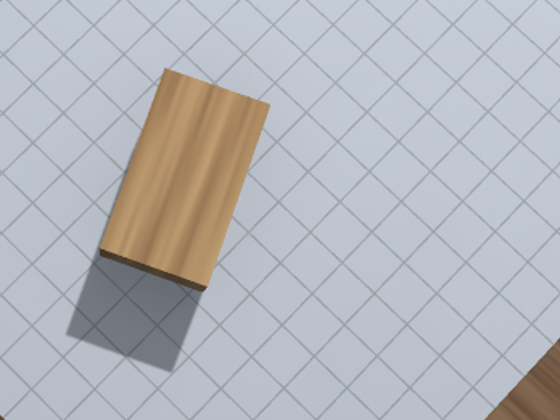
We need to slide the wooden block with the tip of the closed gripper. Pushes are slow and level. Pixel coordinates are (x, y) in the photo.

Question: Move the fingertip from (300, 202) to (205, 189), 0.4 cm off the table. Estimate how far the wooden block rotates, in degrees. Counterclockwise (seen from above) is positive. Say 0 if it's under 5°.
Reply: 0
